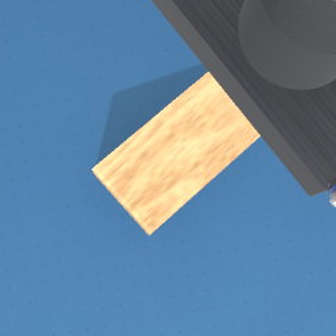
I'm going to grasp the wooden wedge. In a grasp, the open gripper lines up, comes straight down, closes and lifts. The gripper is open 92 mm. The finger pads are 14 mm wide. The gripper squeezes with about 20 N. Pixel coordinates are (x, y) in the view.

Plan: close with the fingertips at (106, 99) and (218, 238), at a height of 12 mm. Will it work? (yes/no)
yes
